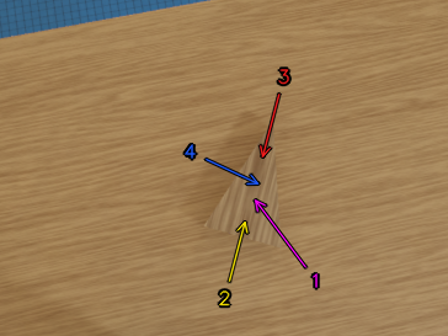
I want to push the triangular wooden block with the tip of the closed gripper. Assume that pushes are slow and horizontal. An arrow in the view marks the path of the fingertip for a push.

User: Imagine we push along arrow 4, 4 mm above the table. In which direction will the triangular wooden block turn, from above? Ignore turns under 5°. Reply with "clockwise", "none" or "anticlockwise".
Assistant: clockwise

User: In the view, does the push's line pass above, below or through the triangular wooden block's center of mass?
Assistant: Above it

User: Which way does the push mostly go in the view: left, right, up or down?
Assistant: right
